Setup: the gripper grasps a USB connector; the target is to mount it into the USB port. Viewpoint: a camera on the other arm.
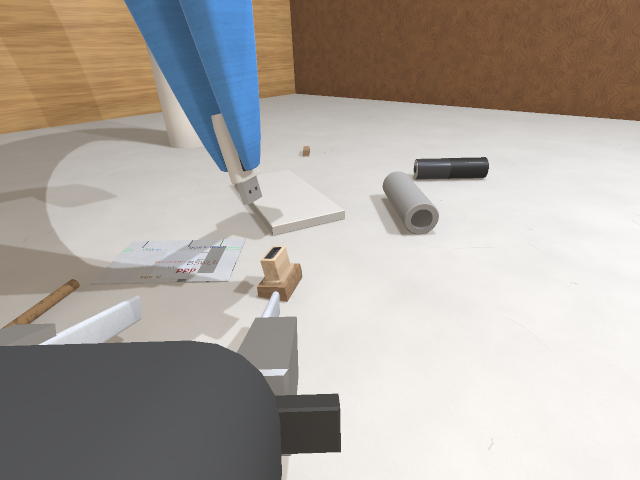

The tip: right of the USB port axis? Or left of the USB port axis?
left
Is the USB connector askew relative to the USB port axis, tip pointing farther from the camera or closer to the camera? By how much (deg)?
3° closer
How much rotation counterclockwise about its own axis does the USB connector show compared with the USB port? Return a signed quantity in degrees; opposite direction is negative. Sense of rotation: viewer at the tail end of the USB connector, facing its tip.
-8
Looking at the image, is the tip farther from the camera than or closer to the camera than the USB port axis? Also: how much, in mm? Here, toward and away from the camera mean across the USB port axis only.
1.9 mm farther
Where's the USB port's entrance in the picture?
[273, 252]
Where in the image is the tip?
[253, 200]
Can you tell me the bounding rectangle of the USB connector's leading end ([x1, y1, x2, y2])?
[242, 196, 262, 205]
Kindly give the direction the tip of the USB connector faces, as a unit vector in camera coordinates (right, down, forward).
[0.22, 0.90, 0.38]
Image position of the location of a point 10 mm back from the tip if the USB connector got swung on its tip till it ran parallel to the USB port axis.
[247, 182]
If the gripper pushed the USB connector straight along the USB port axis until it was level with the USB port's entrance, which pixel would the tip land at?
[267, 252]
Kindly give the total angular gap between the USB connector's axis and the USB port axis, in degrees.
3
